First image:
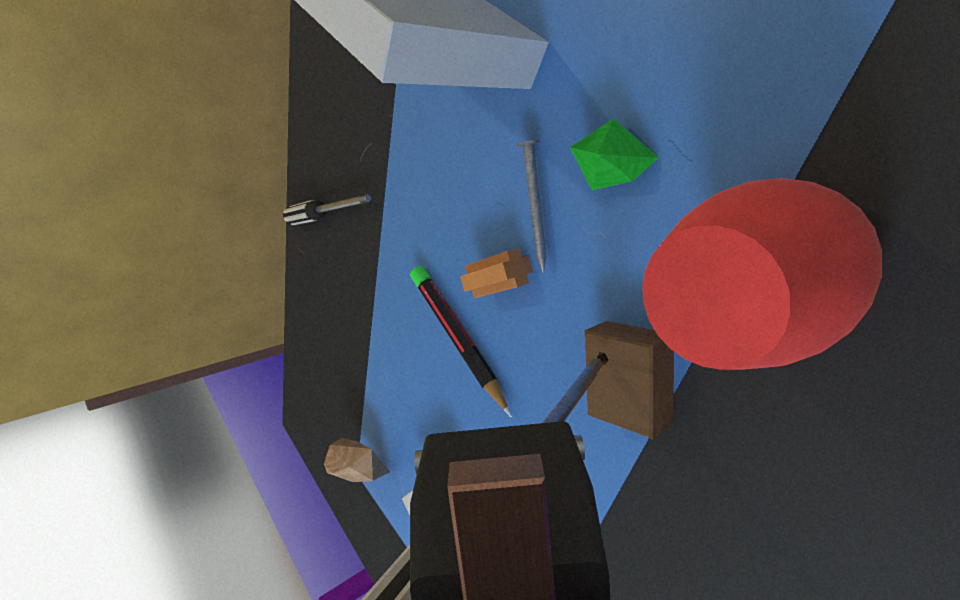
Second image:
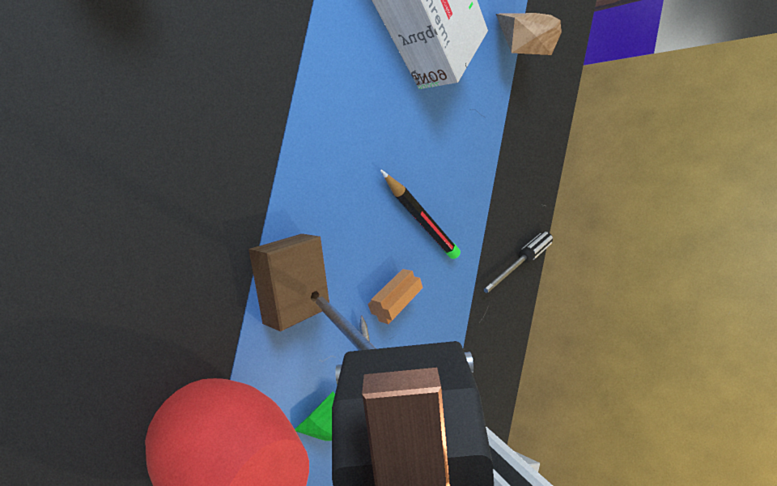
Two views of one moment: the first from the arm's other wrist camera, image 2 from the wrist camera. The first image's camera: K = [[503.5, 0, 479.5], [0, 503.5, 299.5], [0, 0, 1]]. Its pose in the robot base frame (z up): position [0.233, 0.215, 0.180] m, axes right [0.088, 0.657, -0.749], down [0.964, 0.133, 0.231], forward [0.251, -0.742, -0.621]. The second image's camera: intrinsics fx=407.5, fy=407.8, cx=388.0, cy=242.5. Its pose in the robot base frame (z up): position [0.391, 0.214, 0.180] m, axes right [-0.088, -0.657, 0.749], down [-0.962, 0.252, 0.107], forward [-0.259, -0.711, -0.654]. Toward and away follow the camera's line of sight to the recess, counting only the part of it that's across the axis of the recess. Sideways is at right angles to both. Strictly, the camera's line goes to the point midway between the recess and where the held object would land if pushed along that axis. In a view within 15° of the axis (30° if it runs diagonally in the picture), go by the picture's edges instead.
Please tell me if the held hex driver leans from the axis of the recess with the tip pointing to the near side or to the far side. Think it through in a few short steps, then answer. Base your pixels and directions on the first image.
Tip at [597, 363]
30 mm back along its center line: [574, 394]
If it were straight, that would be at [547, 388]
The difference has a component of 17.3 px to the near side
At about 1.89 px/mm, that's 17.3 / 1.89 = 9.2 mm
Its back end leans asin(9.2 / 30) = 18° that way, so its tip points to the far side
Final answer: far side
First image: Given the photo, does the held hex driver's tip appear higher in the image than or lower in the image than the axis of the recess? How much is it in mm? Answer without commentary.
1.0 mm lower
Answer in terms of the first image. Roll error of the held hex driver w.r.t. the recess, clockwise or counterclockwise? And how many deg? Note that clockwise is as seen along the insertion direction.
1° counterclockwise
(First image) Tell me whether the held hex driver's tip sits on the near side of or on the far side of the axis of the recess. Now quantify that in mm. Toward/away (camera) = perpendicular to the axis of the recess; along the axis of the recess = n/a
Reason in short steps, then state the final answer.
The first image: tip at [597, 363], recess at [602, 358]
The second image: tip at [320, 301], recess at [315, 296]
Let g be the gap along the axis, d the offset away from the first image's camera, and s the offset downward in the first image
s ≈ 1.0 mm
In the first image it looks 2.9 mm out along the axis: 0.66 g + 0.75 d = 2.9
In the second image it looks 1.5 mm across the axis (down is positive): -0.93 d - 0.38 s = 1.5
Solving: g = 6.7 mm, d = -2.0 mm
Final answer: 2.0 mm to the near side
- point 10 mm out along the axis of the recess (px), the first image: [587, 365]
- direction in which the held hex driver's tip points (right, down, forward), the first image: [0.46, -0.25, 0.85]
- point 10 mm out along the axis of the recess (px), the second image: [327, 300]
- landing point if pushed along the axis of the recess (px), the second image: [311, 298]
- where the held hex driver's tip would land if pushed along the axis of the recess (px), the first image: [606, 358]
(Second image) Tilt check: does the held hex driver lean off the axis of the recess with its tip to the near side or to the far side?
far side
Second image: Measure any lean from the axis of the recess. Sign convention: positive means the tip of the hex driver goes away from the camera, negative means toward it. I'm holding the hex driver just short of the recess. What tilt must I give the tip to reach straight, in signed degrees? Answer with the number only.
-17
